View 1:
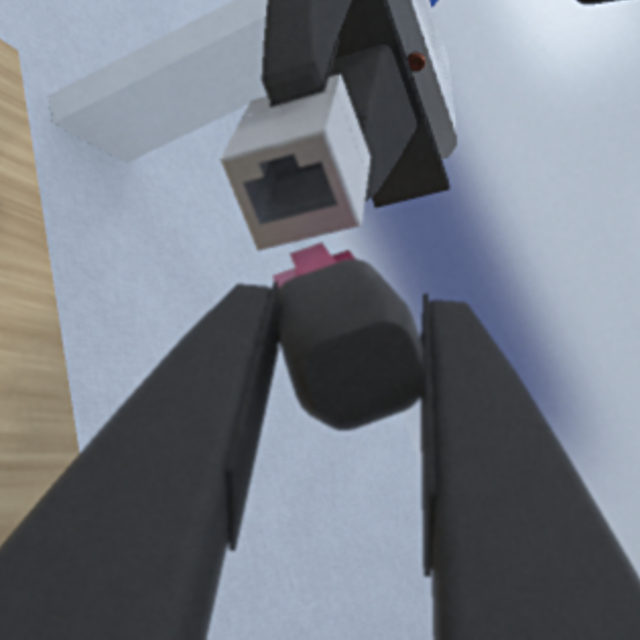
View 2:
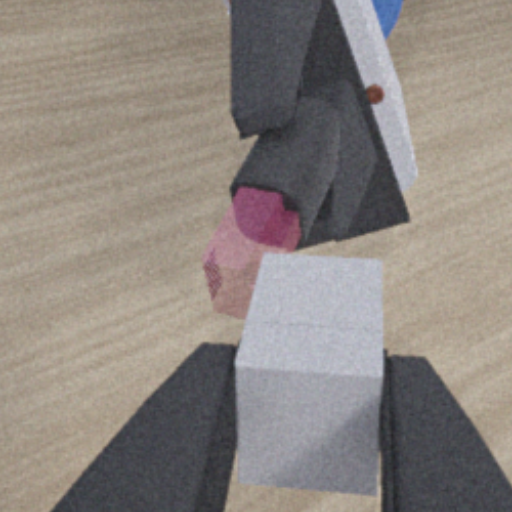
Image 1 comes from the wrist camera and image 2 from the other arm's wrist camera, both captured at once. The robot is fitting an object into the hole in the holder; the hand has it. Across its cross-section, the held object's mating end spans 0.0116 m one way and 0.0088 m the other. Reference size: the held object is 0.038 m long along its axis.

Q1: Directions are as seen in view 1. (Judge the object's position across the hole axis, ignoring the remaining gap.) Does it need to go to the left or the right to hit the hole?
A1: left
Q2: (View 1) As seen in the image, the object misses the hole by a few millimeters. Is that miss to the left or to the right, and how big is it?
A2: To the right, 7 mm
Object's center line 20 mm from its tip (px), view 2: [277, 194]
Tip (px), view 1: [317, 283]
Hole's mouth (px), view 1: [289, 193]
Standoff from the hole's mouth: 3 mm
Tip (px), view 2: [227, 291]
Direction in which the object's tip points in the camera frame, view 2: [-0.36, 0.60, -0.71]
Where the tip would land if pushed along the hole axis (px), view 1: [319, 273]
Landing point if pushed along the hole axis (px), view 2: [224, 302]
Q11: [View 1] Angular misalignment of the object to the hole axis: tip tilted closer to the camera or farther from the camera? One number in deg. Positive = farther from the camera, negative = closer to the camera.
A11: 23
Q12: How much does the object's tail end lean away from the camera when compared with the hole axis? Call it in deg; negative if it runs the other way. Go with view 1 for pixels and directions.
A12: -23
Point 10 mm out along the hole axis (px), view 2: [326, 269]
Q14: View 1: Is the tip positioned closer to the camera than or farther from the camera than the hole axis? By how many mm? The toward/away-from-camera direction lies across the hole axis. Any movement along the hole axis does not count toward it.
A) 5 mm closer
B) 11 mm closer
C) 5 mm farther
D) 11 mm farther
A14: D
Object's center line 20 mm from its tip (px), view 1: [337, 323]
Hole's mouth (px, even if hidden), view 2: [321, 307]
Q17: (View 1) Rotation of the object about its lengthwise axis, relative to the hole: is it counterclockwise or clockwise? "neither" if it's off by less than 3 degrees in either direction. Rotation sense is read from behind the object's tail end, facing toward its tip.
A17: neither
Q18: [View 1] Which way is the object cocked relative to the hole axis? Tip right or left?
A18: Left
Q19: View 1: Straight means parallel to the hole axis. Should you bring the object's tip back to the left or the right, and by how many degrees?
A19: The right, 9°
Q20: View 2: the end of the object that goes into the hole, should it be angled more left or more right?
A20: right
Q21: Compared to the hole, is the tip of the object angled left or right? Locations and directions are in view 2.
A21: Left.
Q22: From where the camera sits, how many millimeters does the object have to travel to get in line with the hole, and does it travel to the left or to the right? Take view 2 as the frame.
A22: 13 mm, to the right
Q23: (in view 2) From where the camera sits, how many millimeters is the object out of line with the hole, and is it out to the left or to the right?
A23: 13 mm, to the left
